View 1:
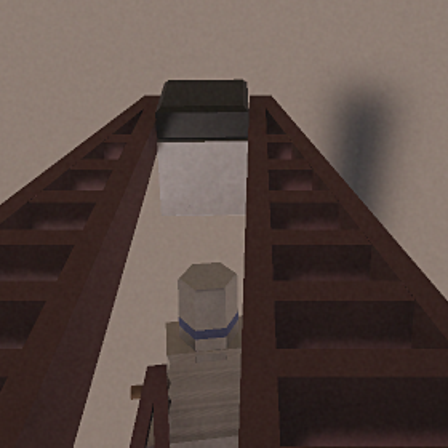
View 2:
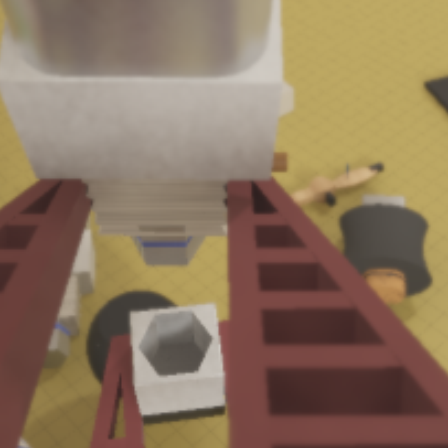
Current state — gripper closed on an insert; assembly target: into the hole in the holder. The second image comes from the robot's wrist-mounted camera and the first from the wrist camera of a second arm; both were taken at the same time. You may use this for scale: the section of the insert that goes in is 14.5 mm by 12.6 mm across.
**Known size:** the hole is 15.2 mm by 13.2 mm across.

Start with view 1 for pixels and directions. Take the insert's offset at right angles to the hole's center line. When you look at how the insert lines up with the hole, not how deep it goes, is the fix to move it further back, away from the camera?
No
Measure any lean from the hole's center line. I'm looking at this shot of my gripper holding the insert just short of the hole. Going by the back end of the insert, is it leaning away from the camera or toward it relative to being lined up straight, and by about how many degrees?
Toward the camera, 9°
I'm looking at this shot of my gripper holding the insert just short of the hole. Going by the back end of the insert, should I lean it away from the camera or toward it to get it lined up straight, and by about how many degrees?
Away from the camera, 9°
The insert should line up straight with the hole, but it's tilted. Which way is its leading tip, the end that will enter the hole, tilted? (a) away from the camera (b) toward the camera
a
